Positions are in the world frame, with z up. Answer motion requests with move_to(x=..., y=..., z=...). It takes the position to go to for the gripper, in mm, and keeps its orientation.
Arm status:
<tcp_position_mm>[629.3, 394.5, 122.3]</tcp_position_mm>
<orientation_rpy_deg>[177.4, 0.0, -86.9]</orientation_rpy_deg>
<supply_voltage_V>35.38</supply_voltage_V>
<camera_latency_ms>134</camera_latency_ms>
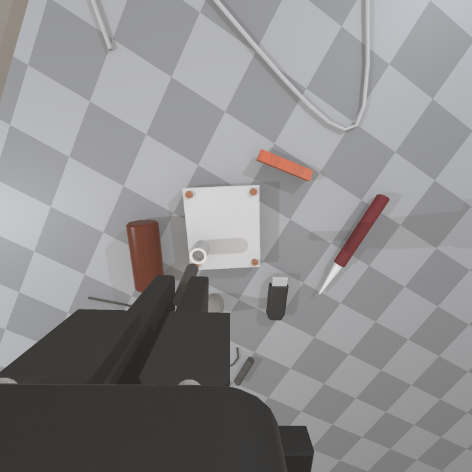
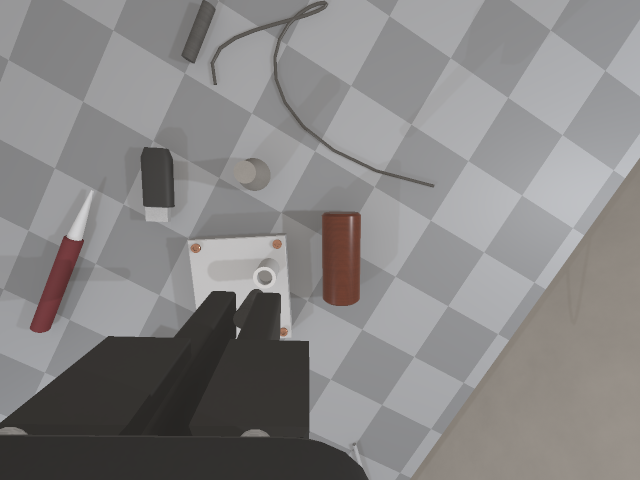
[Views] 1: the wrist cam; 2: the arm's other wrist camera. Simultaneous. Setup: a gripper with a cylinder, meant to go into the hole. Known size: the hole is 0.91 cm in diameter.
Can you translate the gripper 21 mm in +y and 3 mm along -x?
move_to(x=626.3, y=415.5, z=122.3)
